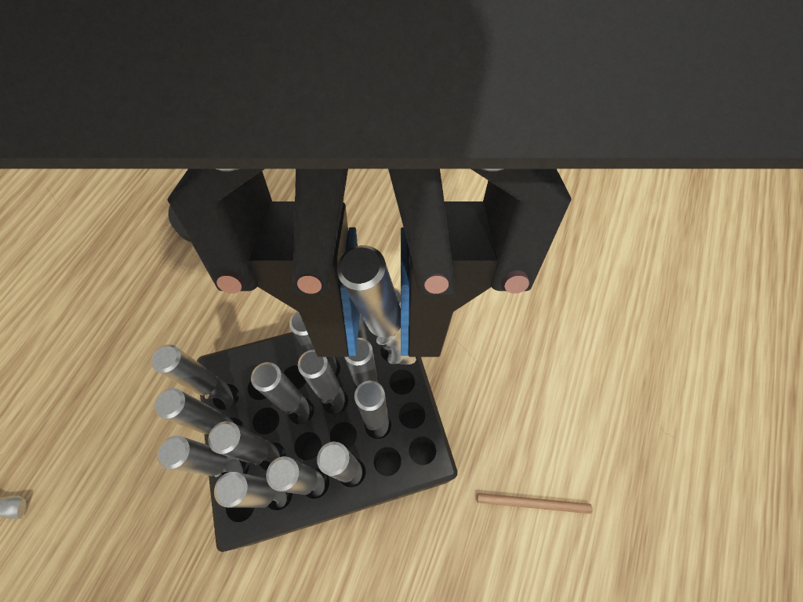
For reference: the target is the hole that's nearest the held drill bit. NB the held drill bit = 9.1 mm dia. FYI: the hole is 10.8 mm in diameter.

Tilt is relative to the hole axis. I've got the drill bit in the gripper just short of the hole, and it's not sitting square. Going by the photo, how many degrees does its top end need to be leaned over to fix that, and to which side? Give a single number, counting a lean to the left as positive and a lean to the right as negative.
-6°

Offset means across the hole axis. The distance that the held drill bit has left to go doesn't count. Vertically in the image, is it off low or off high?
Low

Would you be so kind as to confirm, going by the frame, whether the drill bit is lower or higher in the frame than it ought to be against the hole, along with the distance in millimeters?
Lower, 4 mm

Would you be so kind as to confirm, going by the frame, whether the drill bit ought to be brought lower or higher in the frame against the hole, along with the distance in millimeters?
Higher, 4 mm

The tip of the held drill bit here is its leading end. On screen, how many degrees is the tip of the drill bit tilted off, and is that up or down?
4°, up

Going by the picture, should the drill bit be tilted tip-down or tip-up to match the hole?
tip-down

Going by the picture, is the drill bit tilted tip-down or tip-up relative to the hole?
tip-up
